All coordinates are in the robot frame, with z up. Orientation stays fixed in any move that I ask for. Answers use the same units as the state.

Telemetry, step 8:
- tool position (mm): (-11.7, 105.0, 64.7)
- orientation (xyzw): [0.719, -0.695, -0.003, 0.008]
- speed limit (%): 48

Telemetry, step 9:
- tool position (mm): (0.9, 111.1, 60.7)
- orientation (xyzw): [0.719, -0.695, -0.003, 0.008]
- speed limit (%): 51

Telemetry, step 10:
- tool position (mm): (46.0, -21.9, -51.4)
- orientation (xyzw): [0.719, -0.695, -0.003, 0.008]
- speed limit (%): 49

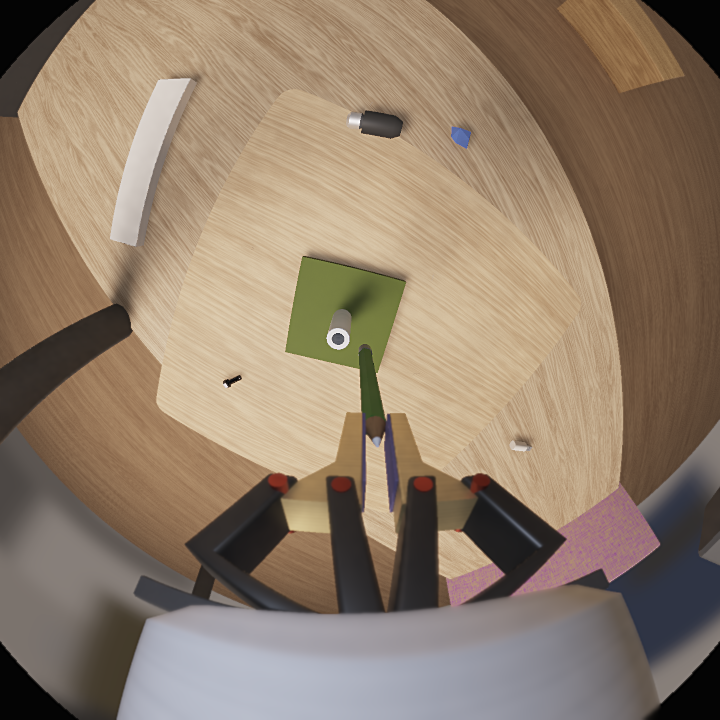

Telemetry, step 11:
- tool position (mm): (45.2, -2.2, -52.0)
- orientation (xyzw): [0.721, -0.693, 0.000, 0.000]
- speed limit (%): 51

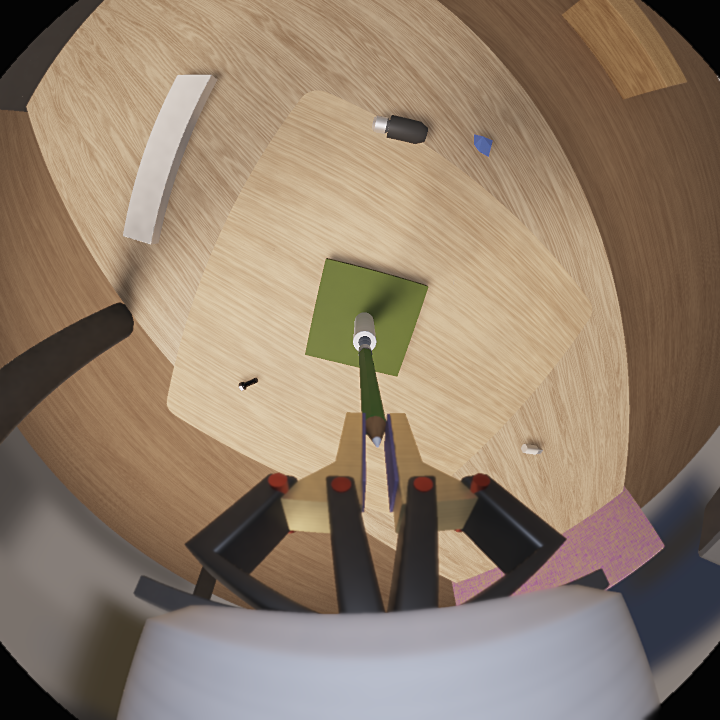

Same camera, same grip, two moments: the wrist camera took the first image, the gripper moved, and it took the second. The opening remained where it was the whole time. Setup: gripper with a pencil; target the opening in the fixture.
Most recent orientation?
[0.721, -0.693, 0.000, 0.000]

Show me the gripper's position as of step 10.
(46.0, -21.9, -51.4)

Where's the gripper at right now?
(45.2, -2.2, -52.0)
